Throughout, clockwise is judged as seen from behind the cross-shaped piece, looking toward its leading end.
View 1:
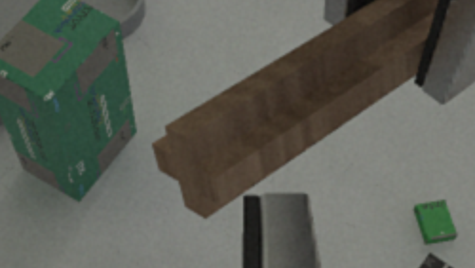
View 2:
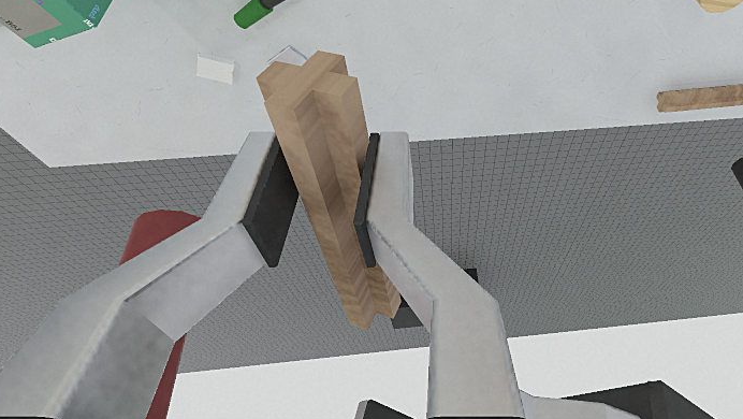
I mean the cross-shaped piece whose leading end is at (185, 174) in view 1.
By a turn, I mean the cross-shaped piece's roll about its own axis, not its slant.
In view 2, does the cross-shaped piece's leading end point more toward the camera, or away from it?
Away
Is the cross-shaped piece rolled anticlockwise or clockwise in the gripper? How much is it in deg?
Clockwise, 19 deg
